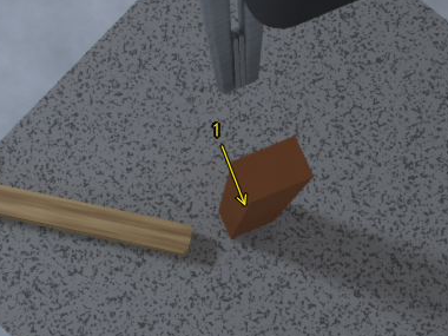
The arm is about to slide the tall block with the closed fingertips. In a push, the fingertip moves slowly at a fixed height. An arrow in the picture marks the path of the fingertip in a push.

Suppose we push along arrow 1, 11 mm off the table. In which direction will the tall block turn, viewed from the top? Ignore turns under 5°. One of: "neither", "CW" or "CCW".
neither
